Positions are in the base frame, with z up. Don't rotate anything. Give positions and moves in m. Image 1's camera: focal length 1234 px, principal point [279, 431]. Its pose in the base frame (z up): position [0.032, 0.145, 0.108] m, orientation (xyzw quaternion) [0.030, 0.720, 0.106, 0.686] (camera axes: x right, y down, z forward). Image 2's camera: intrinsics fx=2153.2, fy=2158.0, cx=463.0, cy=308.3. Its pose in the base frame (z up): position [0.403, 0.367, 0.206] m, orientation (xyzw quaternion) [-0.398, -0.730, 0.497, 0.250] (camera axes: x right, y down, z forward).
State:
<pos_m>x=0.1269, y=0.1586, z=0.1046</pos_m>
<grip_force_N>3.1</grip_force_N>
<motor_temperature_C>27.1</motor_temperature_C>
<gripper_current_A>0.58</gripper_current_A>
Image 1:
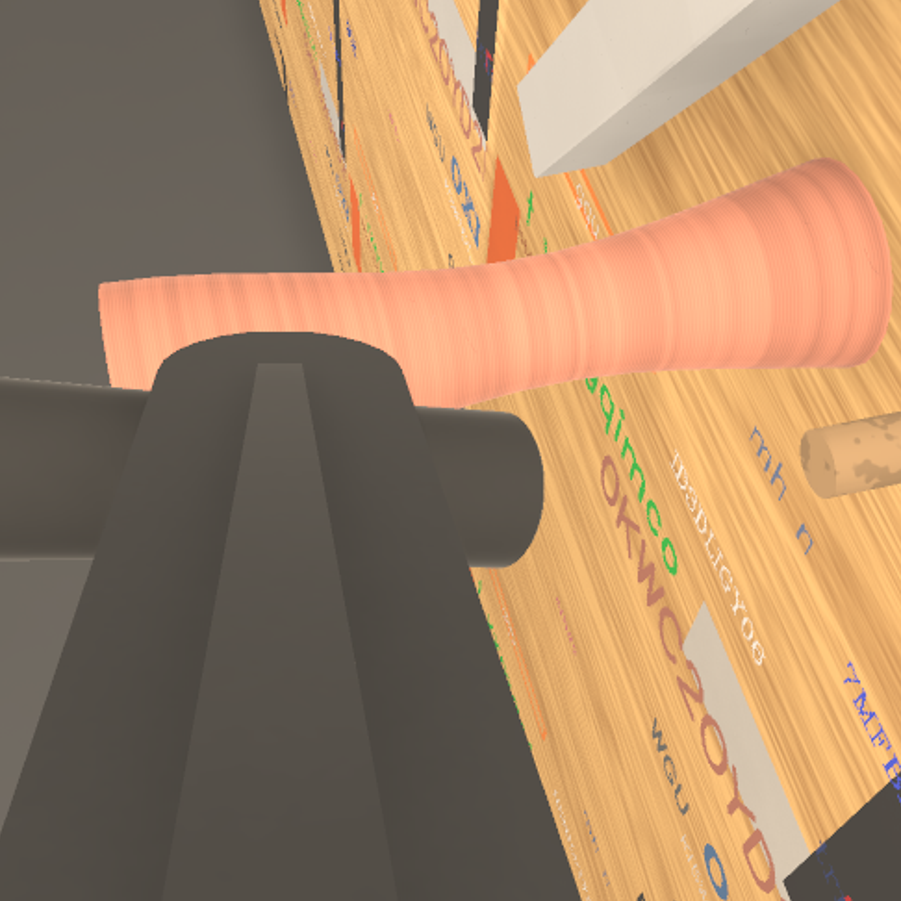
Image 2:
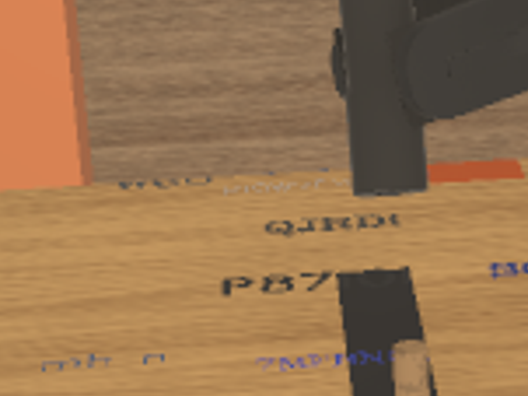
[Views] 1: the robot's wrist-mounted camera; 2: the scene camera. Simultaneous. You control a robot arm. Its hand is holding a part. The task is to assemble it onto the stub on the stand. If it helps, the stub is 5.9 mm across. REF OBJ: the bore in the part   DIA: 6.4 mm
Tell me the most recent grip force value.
3.1 N
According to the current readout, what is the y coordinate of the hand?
0.1586 m
